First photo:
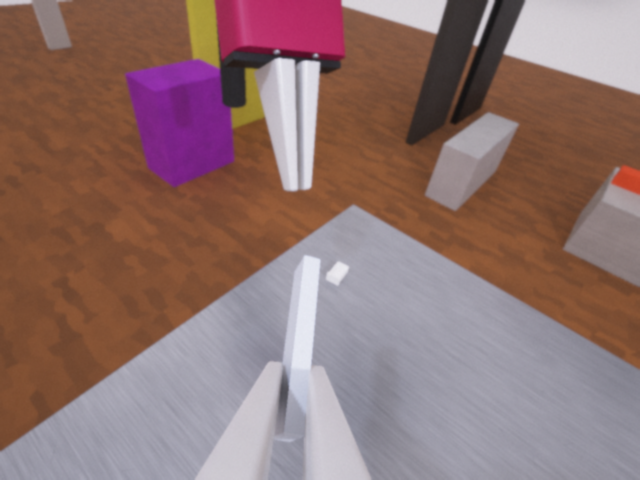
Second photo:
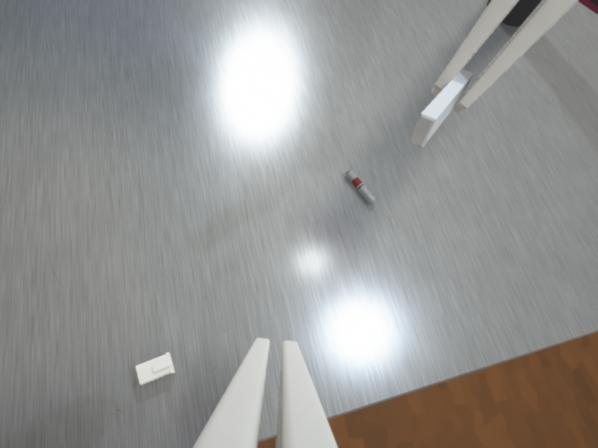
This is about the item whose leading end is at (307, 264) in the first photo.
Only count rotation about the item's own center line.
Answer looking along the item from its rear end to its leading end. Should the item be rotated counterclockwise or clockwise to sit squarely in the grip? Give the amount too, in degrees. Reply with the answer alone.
Counterclockwise, 15°
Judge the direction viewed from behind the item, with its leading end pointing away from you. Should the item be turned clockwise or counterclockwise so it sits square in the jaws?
Counterclockwise
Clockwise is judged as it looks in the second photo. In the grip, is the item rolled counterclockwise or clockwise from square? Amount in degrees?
Counterclockwise, 15°
